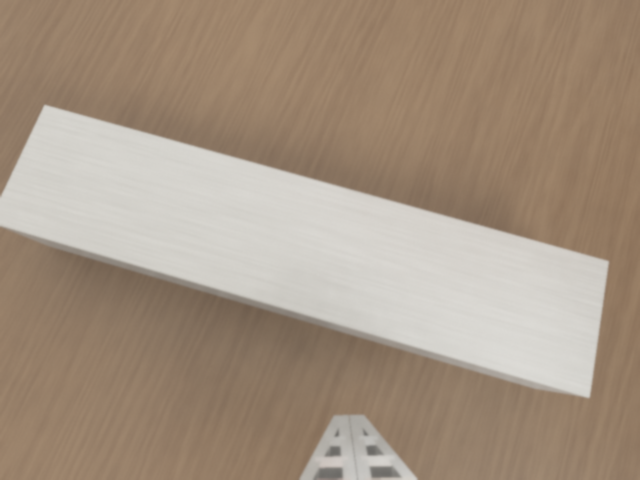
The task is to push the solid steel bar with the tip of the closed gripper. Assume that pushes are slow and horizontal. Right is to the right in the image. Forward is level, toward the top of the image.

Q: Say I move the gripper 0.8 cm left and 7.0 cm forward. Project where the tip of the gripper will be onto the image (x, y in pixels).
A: [321, 191]

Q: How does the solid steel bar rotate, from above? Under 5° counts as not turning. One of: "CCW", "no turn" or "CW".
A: CCW
